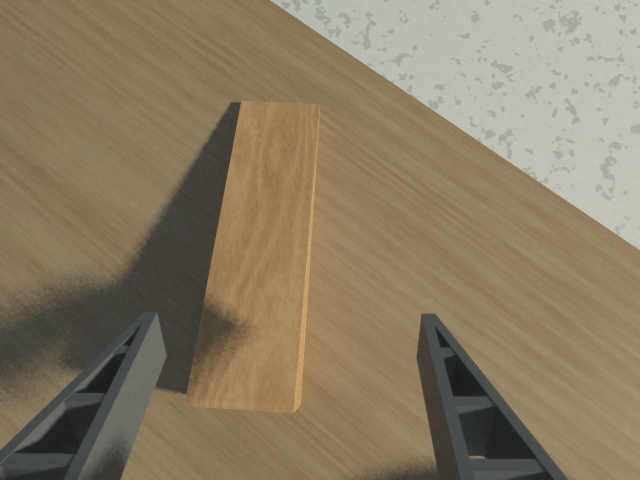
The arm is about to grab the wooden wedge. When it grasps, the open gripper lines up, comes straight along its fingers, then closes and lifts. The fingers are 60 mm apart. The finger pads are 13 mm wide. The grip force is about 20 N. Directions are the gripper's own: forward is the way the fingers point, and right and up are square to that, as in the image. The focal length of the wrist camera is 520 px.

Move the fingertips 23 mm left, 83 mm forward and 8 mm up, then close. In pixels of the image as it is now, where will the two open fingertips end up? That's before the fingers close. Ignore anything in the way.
(159, 164) and (324, 163)

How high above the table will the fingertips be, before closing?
11 mm

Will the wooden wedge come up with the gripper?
Yes

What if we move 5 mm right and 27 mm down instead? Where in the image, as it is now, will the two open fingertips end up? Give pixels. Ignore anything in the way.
(198, 412) and (429, 414)

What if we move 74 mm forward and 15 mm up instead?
(215, 155) and (391, 154)
